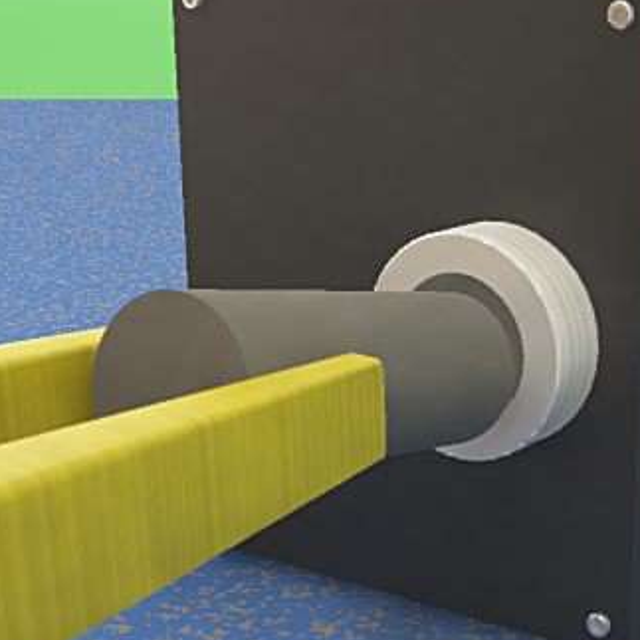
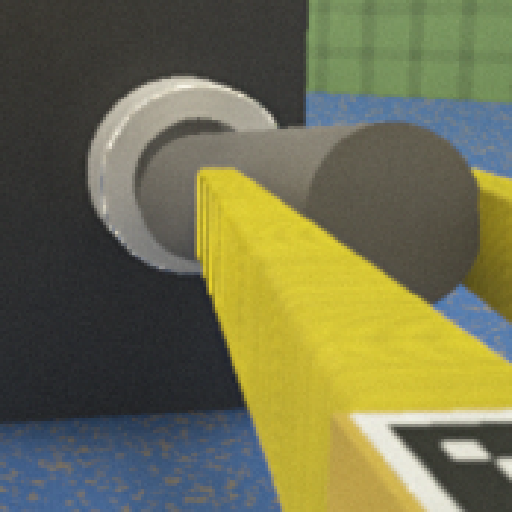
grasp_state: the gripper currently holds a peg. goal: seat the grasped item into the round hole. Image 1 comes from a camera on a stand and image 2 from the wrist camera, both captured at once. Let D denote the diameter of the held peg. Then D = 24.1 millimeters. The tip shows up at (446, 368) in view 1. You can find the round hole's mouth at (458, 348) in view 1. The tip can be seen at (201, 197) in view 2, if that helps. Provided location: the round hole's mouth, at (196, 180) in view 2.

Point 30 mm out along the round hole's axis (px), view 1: (339, 390)
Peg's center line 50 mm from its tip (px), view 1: (248, 384)
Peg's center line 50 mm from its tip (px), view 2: (334, 211)
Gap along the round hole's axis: 3.3 mm
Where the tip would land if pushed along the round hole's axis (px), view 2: (196, 193)
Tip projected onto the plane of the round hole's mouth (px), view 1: (458, 364)
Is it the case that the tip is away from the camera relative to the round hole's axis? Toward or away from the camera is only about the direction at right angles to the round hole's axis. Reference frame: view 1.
Yes
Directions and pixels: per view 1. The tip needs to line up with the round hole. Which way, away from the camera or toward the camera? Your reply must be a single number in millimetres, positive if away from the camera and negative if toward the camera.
-1.2
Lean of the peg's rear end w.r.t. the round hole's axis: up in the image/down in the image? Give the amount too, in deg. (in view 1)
Up, 7.9°
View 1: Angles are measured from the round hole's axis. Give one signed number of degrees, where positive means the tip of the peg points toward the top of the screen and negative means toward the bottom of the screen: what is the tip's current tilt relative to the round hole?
-7.9
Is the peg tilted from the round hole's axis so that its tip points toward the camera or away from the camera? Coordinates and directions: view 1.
Away
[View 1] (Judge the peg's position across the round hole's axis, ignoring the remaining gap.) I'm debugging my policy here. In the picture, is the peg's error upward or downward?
Downward
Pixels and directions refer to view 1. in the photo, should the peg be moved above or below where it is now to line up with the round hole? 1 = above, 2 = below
1
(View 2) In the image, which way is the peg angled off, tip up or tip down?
Tip down
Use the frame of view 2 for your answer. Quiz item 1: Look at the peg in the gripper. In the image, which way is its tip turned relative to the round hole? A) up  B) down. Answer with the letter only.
B
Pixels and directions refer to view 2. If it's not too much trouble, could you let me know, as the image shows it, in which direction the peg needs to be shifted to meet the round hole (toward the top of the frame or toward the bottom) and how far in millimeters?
Toward the top of the frame, 2.6 mm
